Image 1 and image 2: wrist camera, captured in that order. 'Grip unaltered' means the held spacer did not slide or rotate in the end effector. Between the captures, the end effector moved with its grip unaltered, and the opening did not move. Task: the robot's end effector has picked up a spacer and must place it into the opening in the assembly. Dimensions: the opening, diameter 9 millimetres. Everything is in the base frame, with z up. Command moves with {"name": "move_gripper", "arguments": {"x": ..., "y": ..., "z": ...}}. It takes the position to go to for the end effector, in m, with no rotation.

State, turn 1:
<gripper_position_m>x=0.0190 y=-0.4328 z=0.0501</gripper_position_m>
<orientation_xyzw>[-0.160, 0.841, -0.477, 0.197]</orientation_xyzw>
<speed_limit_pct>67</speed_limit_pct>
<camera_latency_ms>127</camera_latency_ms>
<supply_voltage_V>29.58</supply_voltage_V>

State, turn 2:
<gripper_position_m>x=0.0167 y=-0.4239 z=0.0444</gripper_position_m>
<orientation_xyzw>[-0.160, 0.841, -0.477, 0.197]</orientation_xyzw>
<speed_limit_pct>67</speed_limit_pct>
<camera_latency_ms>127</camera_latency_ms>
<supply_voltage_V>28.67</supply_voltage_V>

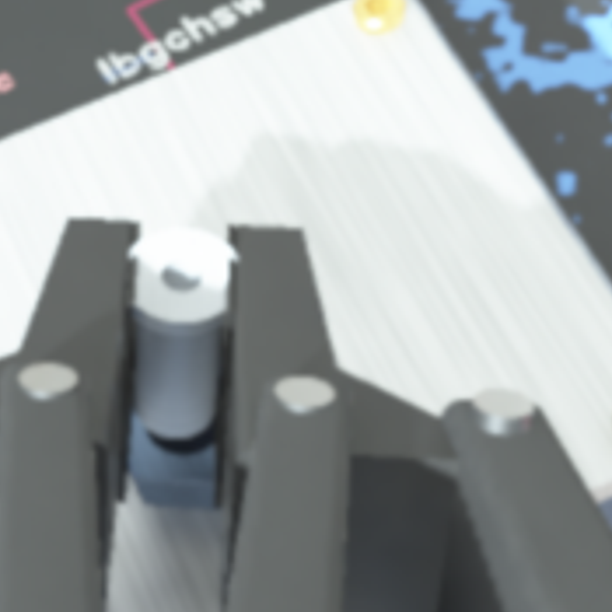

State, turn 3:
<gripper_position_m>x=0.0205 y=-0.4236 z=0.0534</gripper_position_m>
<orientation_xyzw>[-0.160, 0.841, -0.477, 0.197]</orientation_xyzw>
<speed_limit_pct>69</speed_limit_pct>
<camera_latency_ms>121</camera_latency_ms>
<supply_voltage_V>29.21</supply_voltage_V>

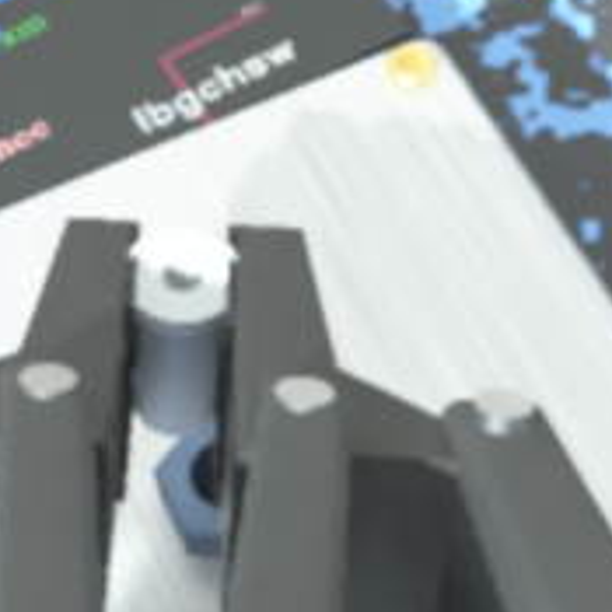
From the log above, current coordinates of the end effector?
x=0.0205 y=-0.4236 z=0.0534
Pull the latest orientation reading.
[-0.160, 0.841, -0.477, 0.197]
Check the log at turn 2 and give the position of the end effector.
x=0.0167 y=-0.4239 z=0.0444
